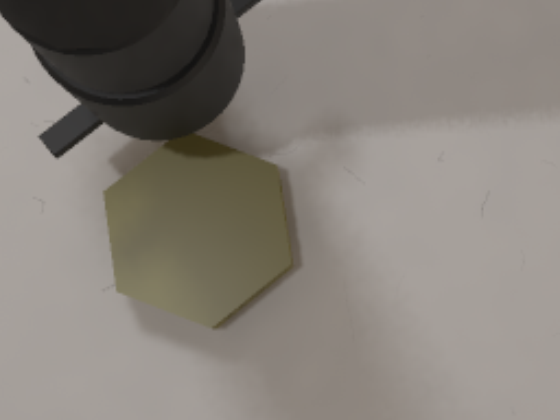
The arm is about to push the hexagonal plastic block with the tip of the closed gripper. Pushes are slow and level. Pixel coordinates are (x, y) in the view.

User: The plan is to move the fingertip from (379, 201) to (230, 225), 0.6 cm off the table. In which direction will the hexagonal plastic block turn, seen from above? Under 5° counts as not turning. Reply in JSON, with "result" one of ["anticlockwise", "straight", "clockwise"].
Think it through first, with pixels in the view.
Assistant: In the view, it goes mostly left.
The center of mass is at (199, 229).
The push's line passes through the center of mass.
Pushing left, through the center of mass, slides it with almost no turn.
Answer: {"result": "straight"}
